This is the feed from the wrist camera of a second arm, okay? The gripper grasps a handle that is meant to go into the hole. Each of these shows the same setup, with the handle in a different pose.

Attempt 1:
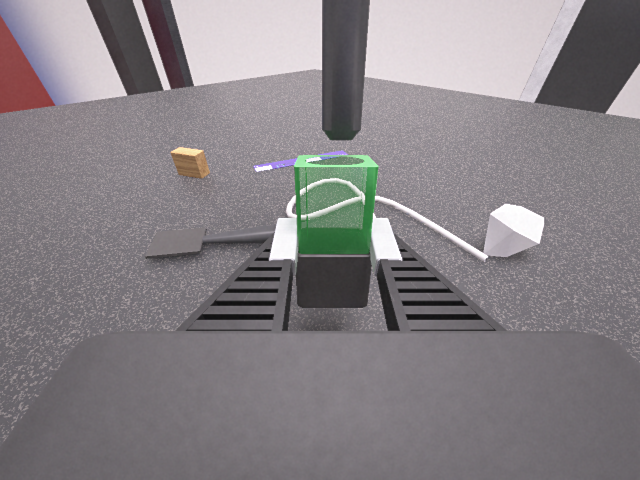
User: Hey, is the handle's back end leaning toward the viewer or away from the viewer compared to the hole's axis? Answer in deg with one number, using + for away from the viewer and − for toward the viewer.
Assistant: -1
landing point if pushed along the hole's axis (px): [340, 156]

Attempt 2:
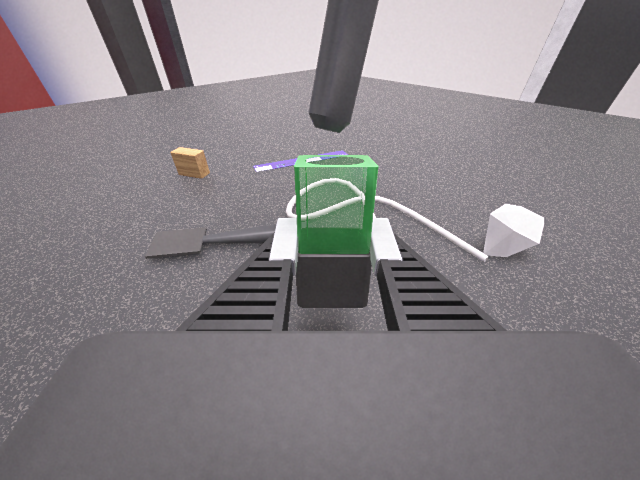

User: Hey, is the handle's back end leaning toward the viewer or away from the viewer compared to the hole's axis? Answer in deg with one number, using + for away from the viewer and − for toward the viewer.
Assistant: +6
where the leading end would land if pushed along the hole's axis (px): [326, 162]

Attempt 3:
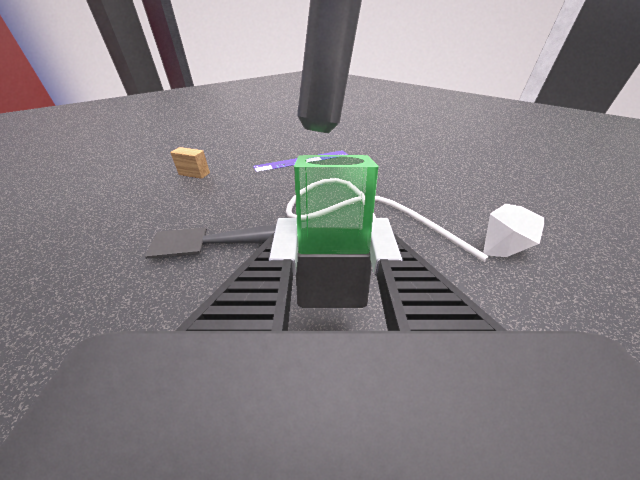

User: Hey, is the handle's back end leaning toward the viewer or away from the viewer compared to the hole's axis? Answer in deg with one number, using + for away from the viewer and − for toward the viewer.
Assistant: 0
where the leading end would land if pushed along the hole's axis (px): [316, 160]

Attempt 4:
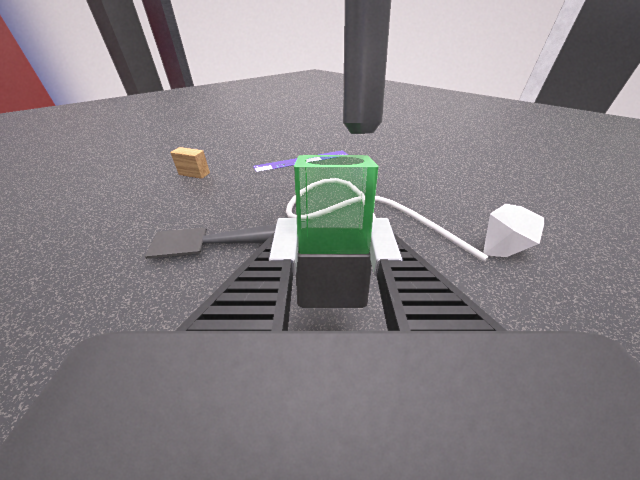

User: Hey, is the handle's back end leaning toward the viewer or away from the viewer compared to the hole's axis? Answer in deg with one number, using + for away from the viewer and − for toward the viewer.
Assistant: +1
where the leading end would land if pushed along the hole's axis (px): [360, 158]
